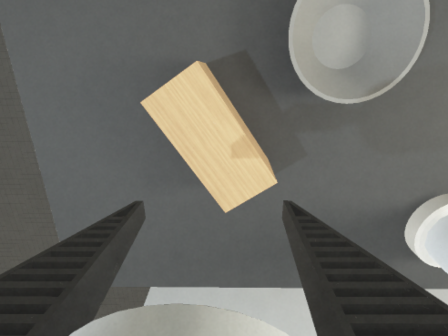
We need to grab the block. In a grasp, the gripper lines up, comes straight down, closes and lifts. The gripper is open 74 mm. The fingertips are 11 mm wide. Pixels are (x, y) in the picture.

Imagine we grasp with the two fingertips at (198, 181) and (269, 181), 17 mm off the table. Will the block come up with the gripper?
No
